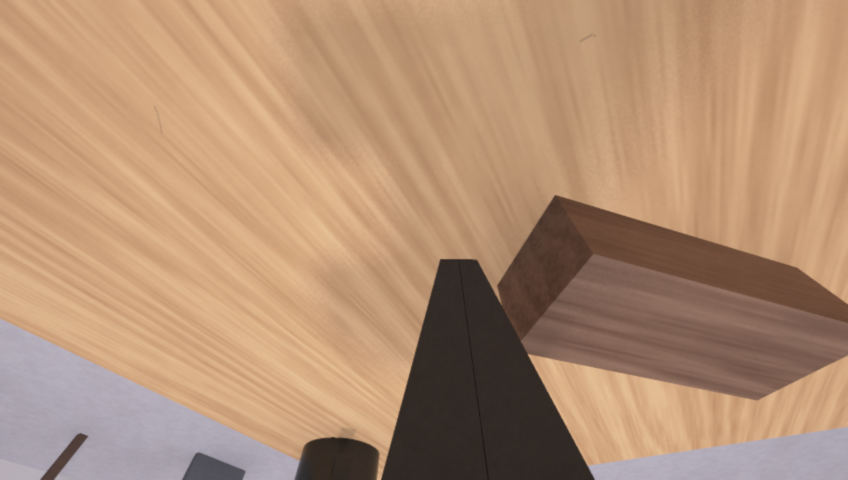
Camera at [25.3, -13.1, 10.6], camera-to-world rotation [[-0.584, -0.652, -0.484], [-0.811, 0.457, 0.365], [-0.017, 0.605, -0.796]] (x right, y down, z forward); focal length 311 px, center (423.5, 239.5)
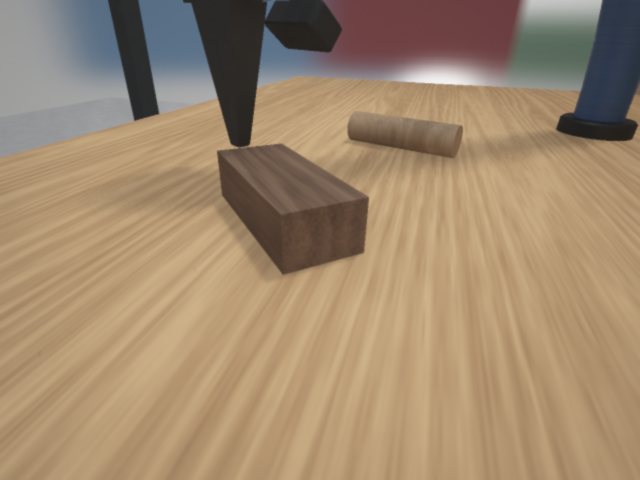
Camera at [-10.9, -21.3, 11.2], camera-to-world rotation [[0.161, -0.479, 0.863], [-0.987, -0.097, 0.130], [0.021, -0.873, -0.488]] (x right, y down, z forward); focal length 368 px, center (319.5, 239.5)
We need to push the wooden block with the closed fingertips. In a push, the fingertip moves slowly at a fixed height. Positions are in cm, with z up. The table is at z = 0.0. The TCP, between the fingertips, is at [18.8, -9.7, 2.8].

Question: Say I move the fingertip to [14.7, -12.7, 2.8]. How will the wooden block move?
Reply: It slides along with almost no turn.

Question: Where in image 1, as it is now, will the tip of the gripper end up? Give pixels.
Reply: [585, 302]

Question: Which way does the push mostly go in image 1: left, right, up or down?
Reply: right

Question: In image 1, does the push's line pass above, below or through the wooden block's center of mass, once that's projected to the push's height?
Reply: Through it
